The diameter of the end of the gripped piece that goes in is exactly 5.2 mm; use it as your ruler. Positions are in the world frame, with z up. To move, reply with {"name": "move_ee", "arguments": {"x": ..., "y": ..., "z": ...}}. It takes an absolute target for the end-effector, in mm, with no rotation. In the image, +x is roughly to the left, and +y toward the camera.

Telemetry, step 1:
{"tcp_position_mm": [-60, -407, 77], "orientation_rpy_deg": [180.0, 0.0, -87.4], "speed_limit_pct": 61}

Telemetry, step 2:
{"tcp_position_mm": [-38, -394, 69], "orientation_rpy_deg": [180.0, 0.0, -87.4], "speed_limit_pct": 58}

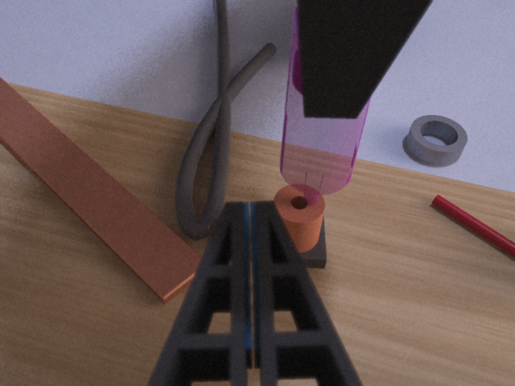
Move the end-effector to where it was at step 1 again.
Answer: {"name": "move_ee", "arguments": {"x": -60, "y": -407, "z": 77}}

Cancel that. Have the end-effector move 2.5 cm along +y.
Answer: {"name": "move_ee", "arguments": {"x": -38, "y": -369, "z": 69}}

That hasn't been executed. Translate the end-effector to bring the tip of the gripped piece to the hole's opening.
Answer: {"name": "move_ee", "arguments": {"x": -35, "y": -394, "z": 68}}
